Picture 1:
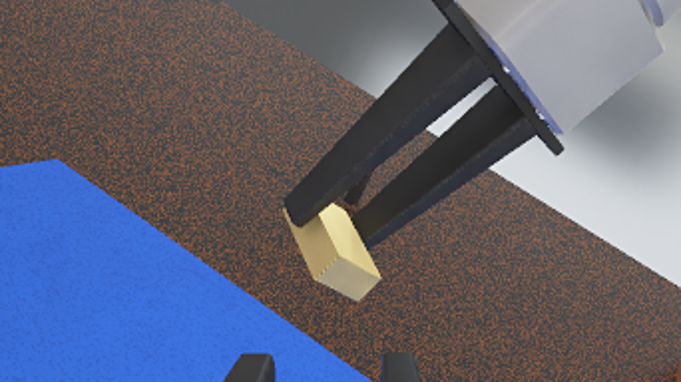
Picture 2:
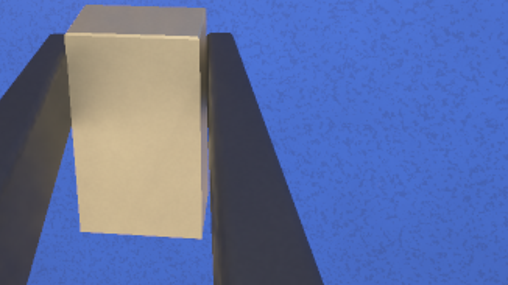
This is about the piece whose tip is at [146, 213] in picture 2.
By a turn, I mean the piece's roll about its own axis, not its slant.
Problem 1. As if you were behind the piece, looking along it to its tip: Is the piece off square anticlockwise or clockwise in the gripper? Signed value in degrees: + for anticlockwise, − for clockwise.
-6

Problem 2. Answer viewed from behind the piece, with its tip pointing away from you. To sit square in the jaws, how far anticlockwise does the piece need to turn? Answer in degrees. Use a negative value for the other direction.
+6

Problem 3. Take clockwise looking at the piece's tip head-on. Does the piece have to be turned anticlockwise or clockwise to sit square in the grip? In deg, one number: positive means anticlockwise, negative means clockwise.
-6

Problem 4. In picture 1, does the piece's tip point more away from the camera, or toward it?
Toward

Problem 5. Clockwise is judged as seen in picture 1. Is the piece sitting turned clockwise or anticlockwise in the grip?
Anticlockwise
